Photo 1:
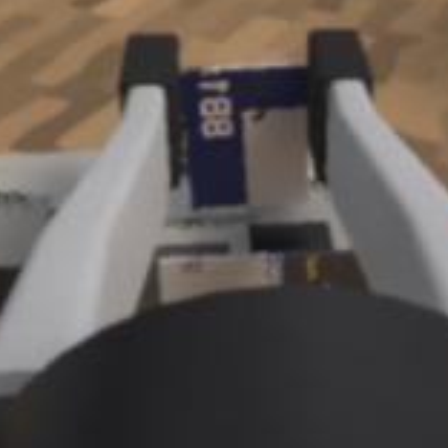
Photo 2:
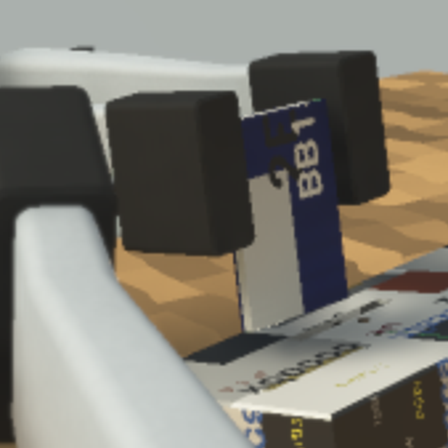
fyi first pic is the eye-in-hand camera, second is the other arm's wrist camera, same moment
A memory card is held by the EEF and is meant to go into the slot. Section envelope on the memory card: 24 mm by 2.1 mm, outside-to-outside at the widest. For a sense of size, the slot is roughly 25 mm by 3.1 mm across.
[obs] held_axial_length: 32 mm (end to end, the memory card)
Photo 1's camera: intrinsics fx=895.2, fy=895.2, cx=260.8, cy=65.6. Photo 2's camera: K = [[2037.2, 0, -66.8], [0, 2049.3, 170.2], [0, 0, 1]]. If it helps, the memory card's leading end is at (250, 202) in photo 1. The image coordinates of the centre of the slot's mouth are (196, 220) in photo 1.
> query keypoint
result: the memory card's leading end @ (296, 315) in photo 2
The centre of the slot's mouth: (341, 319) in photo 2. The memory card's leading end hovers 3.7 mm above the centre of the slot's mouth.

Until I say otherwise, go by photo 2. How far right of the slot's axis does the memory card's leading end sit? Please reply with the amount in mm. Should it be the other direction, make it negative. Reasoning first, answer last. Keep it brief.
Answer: Leading end at (296, 315), slot at (341, 319)
Gap along the axis ≈ 3.7 mm
Pushed straight in, it lands at (299, 338)
Its miss has a component of 43.4 px left
Scale that way ≈ 6.46 px/mm
Offset = 43.4 / 6.46 = 6.7 mm
Answer: -6.7
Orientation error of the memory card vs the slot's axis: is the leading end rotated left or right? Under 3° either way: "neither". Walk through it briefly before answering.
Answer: Leading end at (296, 315)
30 mm back along its center line: (274, 123)
If it were straight, that would be at (273, 124)
The difference has a component of 0.6 px right
At about 6.61 px/mm, that's 0.6 / 6.61 = 0.1 mm
Its upper end leans asin(0.1 / 30) = 0° that way
Answer: neither
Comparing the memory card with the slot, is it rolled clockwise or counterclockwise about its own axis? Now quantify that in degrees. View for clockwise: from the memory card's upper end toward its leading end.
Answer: clockwise, 1°
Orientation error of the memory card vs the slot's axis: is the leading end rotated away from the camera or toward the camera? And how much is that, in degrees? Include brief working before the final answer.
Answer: If it were straight, the memory card would be seen about 76° from end-on
It's seen about 79° from end-on
Its upper end leans 79 - 76 = 3° away from the camera, so its leading end points toward the camera
Answer: toward, 3°
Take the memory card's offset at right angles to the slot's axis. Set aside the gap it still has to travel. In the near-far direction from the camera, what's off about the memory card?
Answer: It's too near the camera.
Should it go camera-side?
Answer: No.
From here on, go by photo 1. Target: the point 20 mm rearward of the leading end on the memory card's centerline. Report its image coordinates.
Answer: (245, 120)
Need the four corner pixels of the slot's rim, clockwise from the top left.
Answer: (135, 218), (256, 213), (257, 222), (135, 228)
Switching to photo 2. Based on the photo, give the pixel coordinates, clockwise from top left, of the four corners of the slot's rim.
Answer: (285, 339), (378, 299), (394, 300), (301, 341)
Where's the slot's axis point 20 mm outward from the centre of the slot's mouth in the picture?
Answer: (326, 196)
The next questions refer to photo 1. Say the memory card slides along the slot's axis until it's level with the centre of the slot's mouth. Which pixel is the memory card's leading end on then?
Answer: (250, 217)
